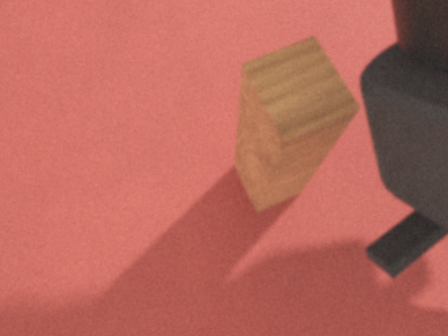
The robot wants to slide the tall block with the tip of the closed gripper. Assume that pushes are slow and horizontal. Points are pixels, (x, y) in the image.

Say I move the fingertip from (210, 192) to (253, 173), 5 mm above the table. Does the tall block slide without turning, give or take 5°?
No
